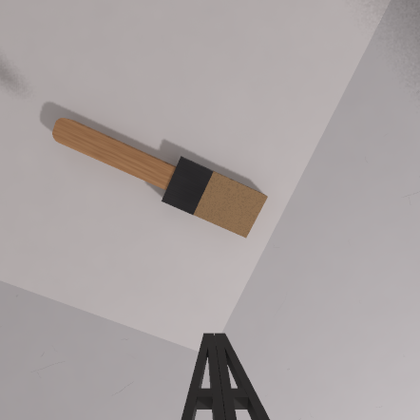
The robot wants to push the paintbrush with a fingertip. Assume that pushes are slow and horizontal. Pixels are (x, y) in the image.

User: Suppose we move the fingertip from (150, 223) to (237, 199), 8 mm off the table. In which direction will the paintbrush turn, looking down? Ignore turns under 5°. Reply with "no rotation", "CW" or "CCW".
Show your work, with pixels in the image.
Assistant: In the image, it goes mostly right.
The center of mass is at (173, 179).
The push's line passes below the center of mass.
Pushing right, below the center of mass, turns it counterclockwise.
Answer: CCW
